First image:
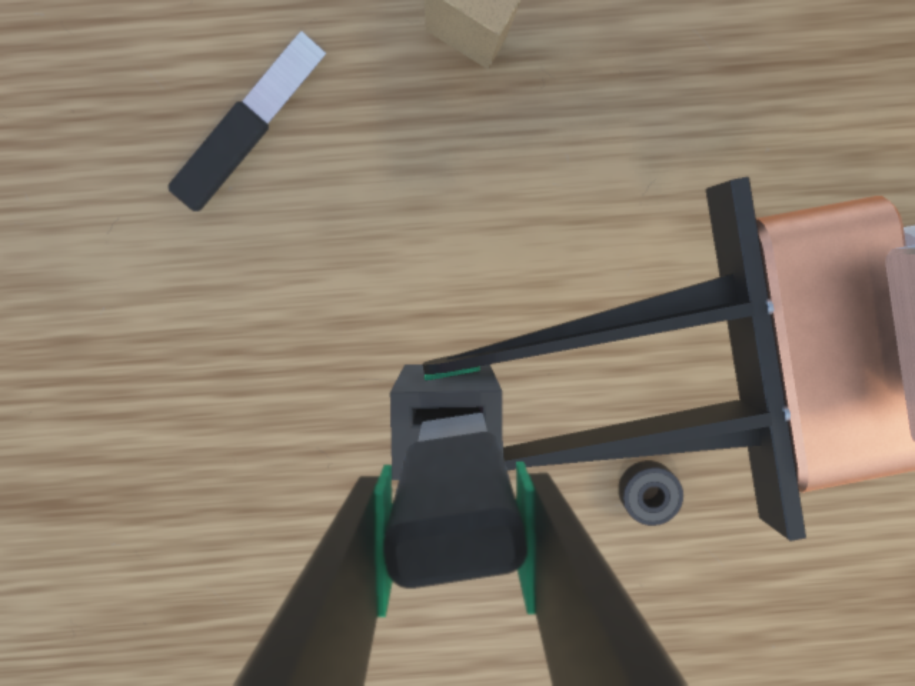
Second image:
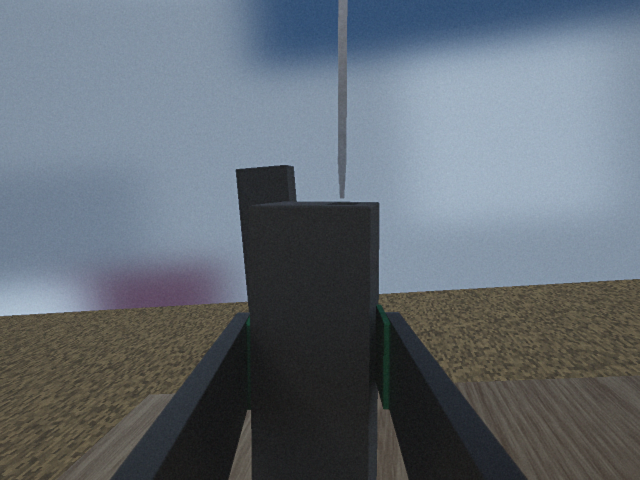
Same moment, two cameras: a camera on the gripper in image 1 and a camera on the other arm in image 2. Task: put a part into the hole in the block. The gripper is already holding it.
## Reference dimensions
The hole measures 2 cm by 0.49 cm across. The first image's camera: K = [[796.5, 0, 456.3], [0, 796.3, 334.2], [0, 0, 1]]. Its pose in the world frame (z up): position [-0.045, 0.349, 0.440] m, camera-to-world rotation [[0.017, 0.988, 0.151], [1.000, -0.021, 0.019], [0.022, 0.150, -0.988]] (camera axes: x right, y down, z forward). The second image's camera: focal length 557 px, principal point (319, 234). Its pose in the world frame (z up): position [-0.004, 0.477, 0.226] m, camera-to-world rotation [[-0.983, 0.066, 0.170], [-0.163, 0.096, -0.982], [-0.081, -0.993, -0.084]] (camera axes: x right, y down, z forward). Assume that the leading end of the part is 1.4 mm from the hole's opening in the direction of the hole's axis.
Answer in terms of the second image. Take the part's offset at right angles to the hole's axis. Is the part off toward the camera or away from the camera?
toward the camera
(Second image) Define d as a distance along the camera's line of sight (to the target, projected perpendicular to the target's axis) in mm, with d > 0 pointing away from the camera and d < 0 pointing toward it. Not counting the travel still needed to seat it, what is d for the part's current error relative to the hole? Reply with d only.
-1.3
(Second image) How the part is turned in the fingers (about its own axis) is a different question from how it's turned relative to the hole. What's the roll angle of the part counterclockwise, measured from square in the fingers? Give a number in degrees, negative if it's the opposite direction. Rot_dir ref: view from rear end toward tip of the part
8
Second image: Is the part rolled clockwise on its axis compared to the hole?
no
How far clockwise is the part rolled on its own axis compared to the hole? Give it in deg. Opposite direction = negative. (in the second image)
-8
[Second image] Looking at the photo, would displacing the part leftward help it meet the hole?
No
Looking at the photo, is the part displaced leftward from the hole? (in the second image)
Yes
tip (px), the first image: (452, 418)
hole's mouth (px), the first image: (447, 416)
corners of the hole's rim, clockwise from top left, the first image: (411, 408), (483, 407), (483, 424), (412, 425)
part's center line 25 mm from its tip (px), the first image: (453, 436)
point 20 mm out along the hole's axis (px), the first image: (447, 429)
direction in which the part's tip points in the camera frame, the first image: [-0.01, -0.07, 1.00]
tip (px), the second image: (341, 197)
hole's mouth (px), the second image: (344, 203)
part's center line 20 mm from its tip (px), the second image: (342, 107)
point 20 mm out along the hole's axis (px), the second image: (344, 114)
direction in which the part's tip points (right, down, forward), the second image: [0.00, 1.00, 0.09]
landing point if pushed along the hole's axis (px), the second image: (341, 203)
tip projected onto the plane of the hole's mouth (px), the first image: (452, 418)
